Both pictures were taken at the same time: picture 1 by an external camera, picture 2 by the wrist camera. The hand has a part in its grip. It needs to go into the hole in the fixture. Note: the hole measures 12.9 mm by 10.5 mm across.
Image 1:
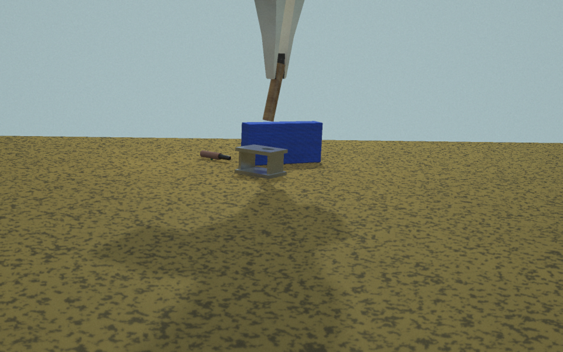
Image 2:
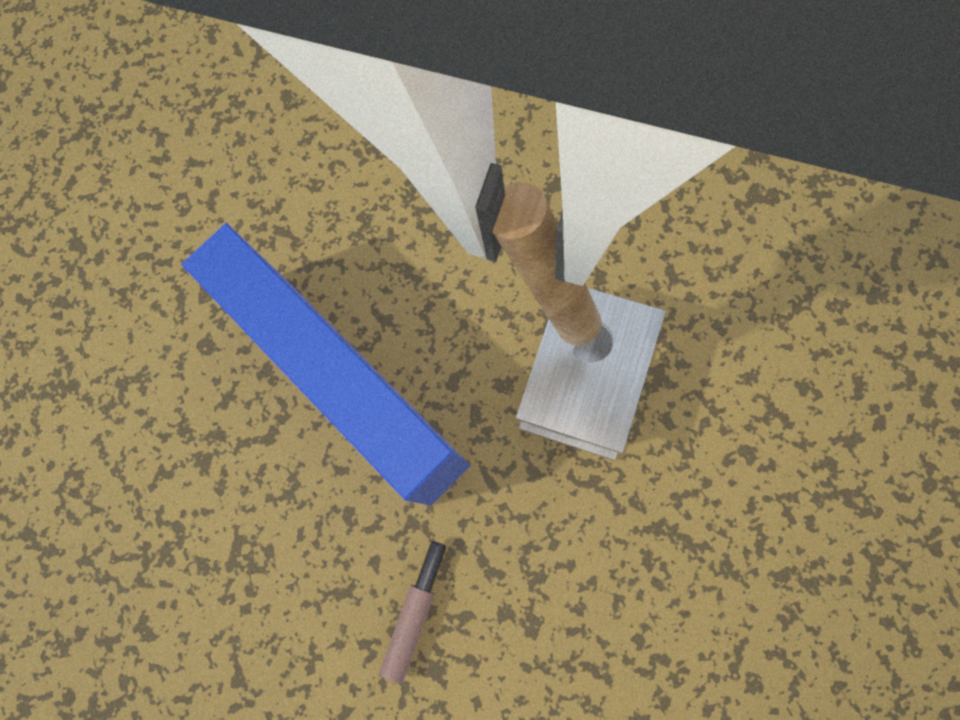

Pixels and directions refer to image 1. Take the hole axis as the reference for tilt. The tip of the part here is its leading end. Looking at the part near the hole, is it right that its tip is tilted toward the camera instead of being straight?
Yes
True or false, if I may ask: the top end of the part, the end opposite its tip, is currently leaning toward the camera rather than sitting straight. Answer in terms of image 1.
False
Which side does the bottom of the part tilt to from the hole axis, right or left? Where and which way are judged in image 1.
Left
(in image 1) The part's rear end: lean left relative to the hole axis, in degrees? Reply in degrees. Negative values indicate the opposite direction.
-9
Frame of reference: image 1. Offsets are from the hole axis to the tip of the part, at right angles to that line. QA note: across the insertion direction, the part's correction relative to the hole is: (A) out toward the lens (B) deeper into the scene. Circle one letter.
A
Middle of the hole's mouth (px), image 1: (268, 148)
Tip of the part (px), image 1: (267, 120)
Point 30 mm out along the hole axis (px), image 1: (269, 119)
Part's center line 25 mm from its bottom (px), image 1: (273, 96)
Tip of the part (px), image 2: (578, 323)
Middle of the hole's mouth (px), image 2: (590, 340)
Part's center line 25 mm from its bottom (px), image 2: (556, 283)
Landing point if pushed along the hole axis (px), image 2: (574, 349)
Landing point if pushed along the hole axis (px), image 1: (266, 148)
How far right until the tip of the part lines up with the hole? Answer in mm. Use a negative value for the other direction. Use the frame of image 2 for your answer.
4.6
